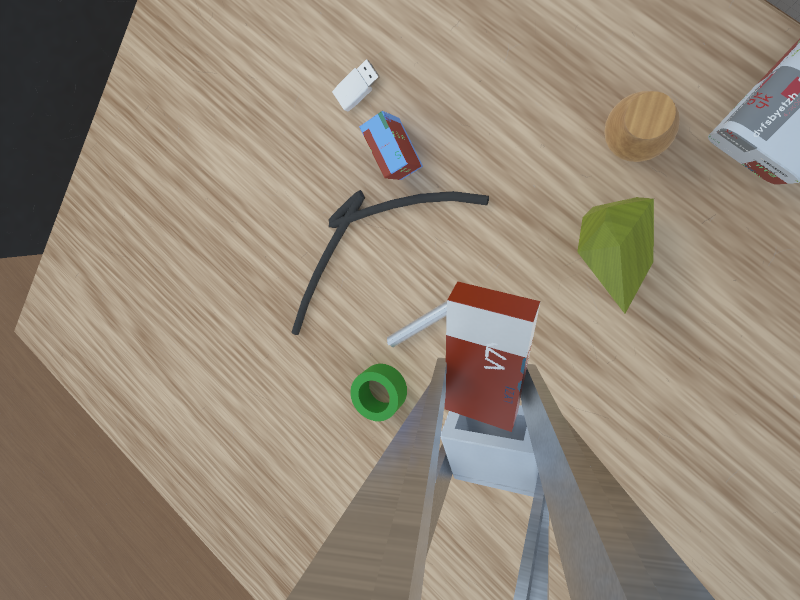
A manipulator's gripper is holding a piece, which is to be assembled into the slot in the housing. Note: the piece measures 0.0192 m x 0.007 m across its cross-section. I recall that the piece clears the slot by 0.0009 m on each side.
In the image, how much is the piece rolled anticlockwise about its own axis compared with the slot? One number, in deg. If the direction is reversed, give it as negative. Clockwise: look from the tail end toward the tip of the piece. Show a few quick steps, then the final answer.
Across its tip, its midline runs from (448, 399) to (514, 421)
Matched to the slot, that would run from (448, 401) to (515, 420)
So it's rolled about 3° clockwise
Answer: -3
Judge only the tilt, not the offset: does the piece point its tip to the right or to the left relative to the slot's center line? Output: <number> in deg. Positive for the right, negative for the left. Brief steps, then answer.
Tip at (480, 410)
30 mm back along its center line: (489, 338)
If it were straight, that would be at (462, 332)
The difference has a component of 24.4 px to the right
At about 4.17 px/mm, that's 24.4 / 4.17 = 5.9 mm
Its tail end leans asin(5.9 / 30) = 11° that way, so its tip points to the left
Answer: -11
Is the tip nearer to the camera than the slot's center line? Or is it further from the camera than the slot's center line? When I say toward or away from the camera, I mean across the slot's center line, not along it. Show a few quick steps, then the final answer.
Tip at (480, 410), slot at (491, 422)
Gap along the axis ≈ 12.8 mm
Pushed straight in, it lands at (487, 438)
Its miss has a component of 14.6 px nearer to the camera
Scale that way ≈ 2.77 px/mm
Offset = 14.6 / 2.77 = 5.3 mm
Answer: nearer
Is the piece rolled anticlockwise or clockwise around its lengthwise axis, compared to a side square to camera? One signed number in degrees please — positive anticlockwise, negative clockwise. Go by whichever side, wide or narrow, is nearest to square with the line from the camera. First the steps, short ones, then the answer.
Across its tip, its midline runs from (448, 399) to (514, 421)
Square to the camera, that would run from (447, 405) to (515, 416)
So it's rolled about 12° clockwise
Answer: -12
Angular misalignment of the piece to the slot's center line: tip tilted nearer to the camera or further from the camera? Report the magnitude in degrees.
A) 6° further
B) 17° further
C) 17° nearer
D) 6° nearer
A
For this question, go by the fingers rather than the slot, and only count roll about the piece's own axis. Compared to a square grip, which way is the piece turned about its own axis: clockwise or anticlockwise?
clockwise
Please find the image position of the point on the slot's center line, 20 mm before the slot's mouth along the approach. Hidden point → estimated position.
(481, 378)
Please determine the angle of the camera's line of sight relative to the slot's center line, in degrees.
38°
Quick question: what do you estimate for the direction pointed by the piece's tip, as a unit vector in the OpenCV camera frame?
[0.05, 0.74, 0.67]
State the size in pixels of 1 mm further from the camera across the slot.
2.7
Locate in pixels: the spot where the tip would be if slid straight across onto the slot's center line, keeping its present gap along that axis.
(485, 395)
